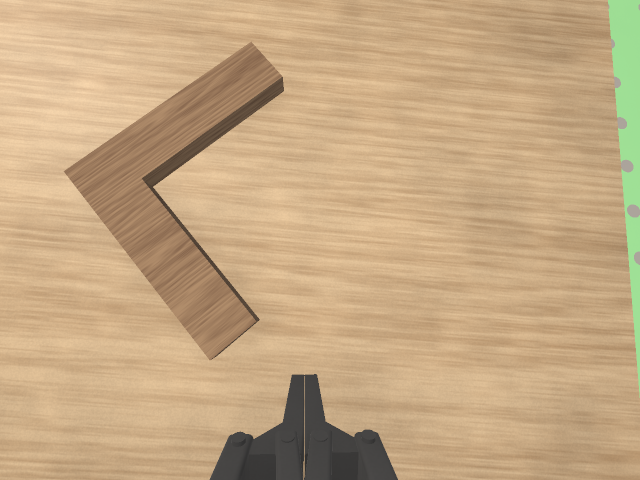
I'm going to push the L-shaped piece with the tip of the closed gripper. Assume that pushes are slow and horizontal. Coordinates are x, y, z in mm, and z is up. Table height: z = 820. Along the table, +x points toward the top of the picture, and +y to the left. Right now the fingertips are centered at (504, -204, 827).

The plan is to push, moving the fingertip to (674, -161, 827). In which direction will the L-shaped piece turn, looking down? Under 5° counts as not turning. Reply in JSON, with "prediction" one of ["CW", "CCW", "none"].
{"prediction": "CCW"}

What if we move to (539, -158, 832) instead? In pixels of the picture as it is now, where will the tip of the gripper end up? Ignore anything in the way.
(196, 310)
